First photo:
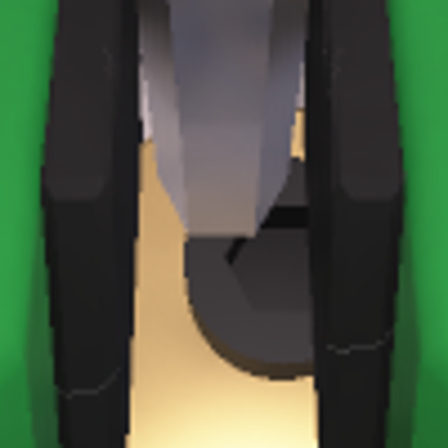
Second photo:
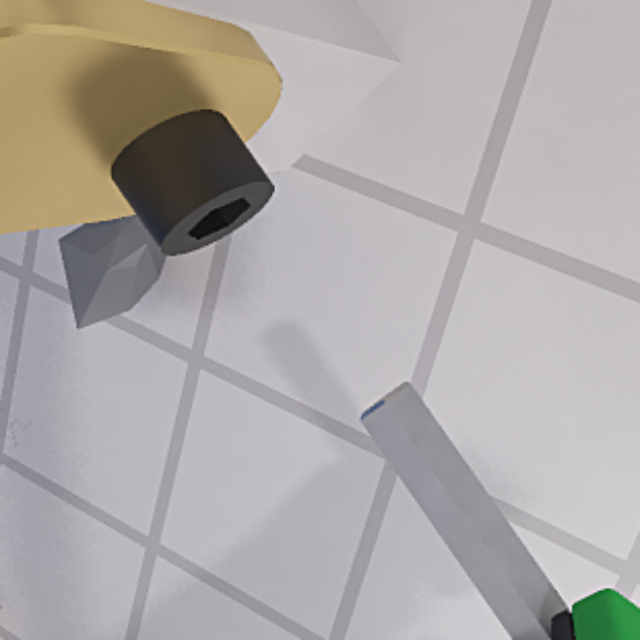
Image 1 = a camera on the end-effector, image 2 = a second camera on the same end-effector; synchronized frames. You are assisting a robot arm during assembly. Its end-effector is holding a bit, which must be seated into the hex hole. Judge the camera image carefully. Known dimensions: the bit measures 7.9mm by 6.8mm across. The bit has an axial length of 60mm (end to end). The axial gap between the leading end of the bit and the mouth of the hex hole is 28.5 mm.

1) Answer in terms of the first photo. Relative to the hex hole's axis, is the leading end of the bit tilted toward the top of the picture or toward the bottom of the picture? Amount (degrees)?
Down, 0.1 degrees
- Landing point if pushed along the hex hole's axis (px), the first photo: (223, 259)
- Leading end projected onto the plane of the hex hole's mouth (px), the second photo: (242, 196)
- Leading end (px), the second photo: (383, 397)
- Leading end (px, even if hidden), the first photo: (222, 179)
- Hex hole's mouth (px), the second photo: (220, 219)
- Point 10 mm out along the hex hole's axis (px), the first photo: (287, 232)
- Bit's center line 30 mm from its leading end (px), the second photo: (539, 620)
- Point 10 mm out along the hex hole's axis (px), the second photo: (267, 287)
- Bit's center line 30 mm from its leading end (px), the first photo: (222, 45)
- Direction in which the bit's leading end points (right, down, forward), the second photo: [-0.58, -0.81, 0.07]
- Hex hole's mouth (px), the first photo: (283, 257)
